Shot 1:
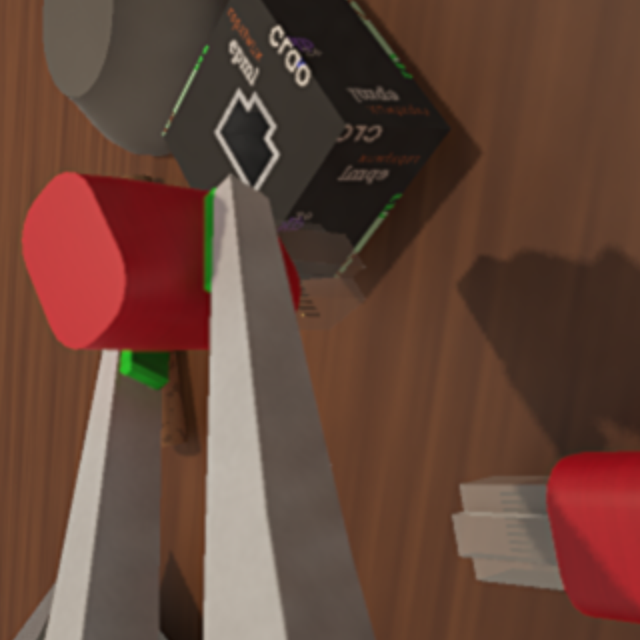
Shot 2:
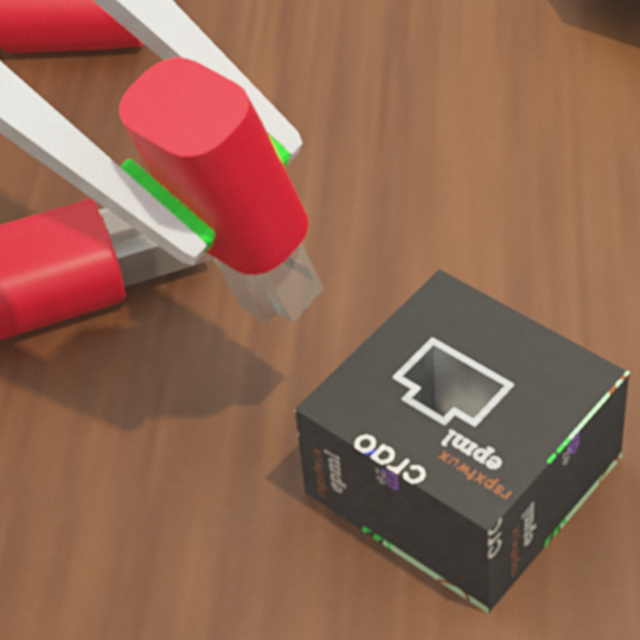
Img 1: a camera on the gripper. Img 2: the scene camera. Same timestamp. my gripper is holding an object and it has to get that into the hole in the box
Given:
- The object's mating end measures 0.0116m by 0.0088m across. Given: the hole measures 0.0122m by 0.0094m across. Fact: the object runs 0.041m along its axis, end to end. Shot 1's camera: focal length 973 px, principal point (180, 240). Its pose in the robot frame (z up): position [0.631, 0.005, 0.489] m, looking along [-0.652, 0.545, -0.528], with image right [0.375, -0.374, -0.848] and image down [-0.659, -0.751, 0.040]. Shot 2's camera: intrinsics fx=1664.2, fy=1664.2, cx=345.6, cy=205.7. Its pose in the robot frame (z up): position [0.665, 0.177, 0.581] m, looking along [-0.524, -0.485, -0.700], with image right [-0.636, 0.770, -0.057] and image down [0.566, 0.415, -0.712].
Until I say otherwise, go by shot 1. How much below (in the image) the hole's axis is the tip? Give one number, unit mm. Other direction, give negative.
+18
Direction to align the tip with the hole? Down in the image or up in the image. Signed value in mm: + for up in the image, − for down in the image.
+18
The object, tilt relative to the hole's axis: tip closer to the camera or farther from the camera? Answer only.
Farther
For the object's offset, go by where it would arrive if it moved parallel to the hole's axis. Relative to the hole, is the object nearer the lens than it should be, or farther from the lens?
Nearer
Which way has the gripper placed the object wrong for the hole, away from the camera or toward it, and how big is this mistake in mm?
Toward the camera, 21 mm.
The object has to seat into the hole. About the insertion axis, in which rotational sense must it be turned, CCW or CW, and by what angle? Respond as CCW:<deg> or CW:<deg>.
CCW:3
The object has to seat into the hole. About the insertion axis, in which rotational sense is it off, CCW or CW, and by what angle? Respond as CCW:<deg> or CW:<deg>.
CW:3
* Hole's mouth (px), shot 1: (246, 143)
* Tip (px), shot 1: (326, 277)
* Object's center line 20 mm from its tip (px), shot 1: (217, 269)
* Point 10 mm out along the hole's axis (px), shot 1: (187, 142)
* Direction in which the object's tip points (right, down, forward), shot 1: [0.71, 0.07, 0.70]
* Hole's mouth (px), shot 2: (453, 381)
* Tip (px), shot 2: (280, 288)
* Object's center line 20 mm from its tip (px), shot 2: (236, 205)
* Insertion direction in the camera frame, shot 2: [0.06, 0.71, 0.70]
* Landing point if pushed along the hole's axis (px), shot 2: (282, 304)
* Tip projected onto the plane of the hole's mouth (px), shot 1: (346, 275)
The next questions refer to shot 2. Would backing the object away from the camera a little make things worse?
Yes
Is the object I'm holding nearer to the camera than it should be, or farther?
It's farther than it should be.
